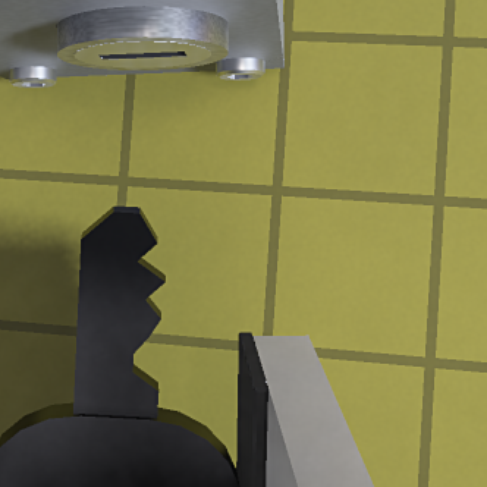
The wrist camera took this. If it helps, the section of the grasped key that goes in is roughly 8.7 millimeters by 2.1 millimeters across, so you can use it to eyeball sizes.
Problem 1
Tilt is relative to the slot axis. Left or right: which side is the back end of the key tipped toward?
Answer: Left

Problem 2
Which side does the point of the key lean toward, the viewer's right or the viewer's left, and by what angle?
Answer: The viewer's right, 3.8°

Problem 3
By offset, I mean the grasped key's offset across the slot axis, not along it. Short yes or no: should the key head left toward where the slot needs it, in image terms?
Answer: No

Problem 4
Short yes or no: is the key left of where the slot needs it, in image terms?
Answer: Yes

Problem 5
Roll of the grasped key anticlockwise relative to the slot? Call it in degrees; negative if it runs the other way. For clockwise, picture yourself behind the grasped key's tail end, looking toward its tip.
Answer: -9.6

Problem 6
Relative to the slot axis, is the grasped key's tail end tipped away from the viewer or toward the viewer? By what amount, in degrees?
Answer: Away, 19.0°

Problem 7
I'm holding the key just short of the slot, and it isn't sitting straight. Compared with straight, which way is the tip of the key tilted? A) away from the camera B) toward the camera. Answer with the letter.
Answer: B

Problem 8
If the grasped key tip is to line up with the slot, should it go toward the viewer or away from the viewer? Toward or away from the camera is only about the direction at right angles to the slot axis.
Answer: Away

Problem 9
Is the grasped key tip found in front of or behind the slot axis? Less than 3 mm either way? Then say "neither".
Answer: In front

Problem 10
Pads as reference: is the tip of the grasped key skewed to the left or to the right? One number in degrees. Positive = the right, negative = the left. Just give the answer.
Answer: 3.8

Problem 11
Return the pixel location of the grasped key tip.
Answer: (126, 209)

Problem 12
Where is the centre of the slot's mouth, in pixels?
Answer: (142, 55)

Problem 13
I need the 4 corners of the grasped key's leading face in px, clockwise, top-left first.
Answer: (114, 205), (140, 207), (140, 213), (113, 211)

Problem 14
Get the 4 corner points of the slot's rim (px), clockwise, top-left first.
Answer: (97, 54), (184, 50), (187, 55), (102, 59)

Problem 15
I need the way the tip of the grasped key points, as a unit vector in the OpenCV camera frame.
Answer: [0.06, -0.96, -0.26]

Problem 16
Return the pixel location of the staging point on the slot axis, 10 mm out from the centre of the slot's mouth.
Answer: (143, 147)

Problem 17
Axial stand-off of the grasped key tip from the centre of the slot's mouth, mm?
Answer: 16.9 mm

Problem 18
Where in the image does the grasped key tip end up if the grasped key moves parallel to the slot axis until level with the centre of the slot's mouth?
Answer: (125, 41)

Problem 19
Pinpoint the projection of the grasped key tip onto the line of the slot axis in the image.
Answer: (144, 212)
